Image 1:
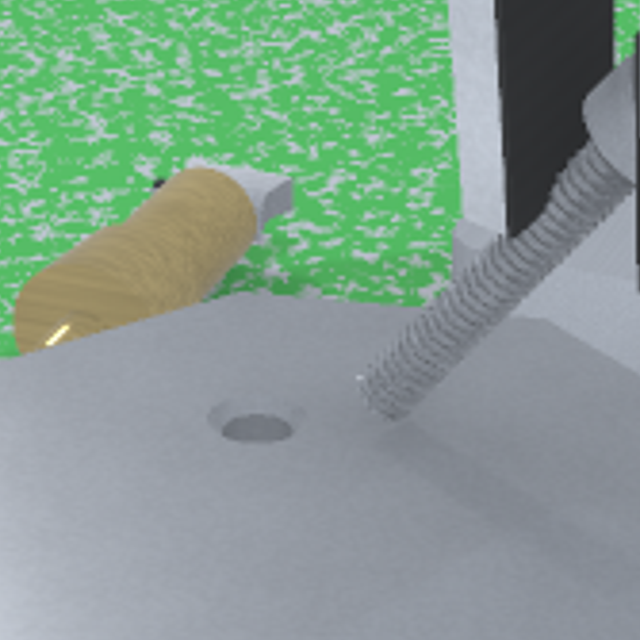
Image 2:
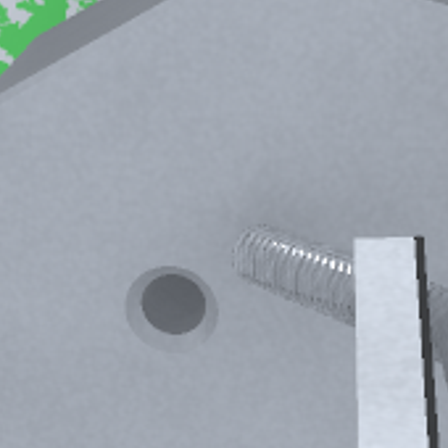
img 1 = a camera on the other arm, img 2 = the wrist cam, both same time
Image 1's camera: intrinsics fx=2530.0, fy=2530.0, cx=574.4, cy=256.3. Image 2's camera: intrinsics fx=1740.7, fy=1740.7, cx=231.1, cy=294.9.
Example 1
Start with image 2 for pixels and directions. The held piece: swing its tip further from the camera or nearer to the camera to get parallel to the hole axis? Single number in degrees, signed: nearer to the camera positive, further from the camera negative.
22
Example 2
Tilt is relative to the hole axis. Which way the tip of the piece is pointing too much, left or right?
It points too much to the left.
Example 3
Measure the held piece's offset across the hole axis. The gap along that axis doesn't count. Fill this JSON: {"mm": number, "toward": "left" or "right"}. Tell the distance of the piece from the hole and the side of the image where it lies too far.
{"mm": 6.0, "toward": "right"}
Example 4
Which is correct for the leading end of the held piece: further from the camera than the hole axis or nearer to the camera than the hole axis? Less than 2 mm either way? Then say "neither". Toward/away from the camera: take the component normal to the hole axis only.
nearer
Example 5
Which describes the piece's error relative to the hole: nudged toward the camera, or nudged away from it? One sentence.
It's nudged toward the camera.
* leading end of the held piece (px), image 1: (381, 396)
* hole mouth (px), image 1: (257, 418)
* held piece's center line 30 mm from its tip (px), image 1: (575, 202)
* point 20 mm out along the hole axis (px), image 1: (258, 224)
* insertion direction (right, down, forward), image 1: [-0.06, 0.90, 0.43]
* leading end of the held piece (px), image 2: (257, 253)
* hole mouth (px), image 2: (171, 310)
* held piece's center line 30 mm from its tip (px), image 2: (439, 323)
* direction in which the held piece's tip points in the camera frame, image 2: [-0.48, -0.21, 0.85]
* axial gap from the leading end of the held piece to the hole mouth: 0.24 cm
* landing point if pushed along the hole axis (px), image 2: (260, 244)
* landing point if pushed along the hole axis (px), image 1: (381, 419)
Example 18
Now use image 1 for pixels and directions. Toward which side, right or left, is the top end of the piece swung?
right
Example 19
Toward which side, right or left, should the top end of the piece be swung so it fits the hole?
left
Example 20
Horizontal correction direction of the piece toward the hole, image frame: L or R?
L
